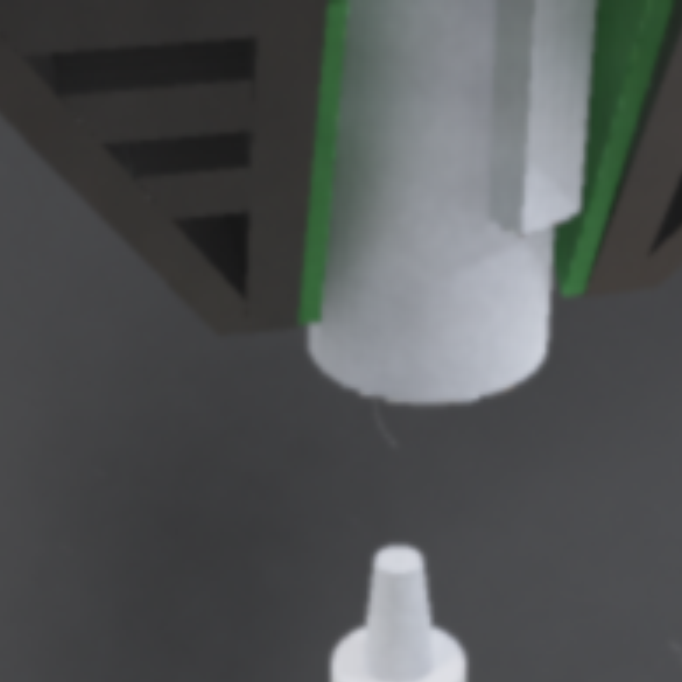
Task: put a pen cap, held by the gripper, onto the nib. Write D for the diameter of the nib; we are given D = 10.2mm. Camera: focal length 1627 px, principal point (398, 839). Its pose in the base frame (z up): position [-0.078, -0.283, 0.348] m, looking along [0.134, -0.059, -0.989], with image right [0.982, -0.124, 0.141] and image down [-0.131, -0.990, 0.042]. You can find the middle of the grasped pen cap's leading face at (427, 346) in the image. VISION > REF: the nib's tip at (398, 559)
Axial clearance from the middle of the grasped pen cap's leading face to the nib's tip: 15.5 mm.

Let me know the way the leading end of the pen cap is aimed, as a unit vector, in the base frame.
[0.00, -0.75, -0.66]
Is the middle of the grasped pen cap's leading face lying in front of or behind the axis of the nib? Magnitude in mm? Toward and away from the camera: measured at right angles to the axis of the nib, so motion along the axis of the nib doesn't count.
1 mm in front
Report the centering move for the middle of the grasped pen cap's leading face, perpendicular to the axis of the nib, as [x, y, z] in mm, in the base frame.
[-1.5, 0.7, -0.8]
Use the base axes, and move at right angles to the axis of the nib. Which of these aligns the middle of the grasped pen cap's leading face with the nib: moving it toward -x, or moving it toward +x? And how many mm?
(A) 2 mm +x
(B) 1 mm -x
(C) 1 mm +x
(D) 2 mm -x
D
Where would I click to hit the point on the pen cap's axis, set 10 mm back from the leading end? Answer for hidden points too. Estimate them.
(430, 176)
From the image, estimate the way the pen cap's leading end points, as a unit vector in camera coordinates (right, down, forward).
[0.00, 0.71, 0.70]
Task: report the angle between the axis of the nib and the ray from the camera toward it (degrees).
55.3
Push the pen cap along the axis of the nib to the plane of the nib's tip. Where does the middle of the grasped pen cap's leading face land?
(424, 566)
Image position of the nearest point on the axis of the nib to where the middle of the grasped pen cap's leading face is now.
(398, 340)
